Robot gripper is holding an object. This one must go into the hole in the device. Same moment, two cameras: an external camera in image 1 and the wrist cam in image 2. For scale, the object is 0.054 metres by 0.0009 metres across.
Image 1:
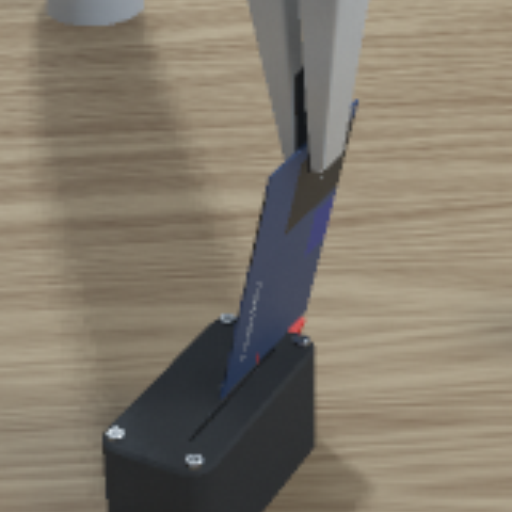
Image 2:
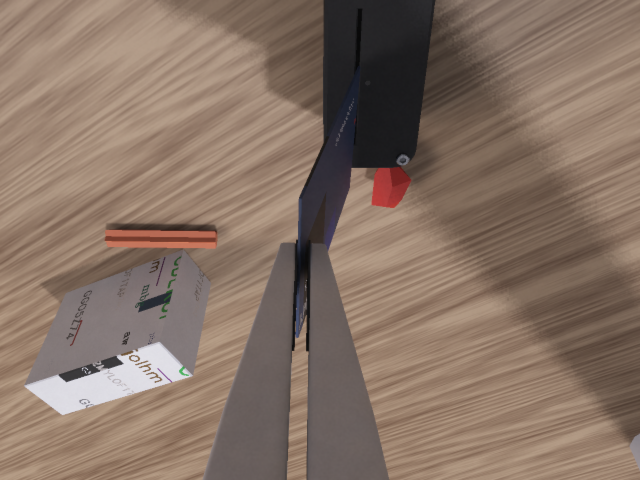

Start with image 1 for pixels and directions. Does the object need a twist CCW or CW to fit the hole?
It needs a 2° twist CCW.
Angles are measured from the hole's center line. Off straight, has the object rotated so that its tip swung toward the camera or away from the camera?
Away from the camera
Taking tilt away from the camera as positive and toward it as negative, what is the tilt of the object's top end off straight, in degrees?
-8°
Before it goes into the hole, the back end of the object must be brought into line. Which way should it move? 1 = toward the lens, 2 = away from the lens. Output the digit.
2
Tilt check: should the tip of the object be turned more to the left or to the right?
right
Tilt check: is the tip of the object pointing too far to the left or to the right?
left
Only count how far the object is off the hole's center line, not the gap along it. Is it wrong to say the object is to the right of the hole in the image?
No
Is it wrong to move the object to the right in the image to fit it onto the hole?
Yes
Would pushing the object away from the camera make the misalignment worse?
Yes
